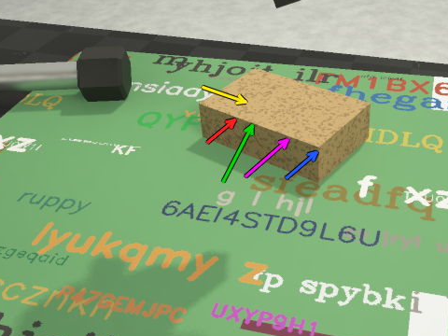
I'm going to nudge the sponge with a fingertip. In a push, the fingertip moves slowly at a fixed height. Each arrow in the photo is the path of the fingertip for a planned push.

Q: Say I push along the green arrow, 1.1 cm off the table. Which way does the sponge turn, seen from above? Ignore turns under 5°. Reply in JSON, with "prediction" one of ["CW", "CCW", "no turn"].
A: {"prediction": "CW"}
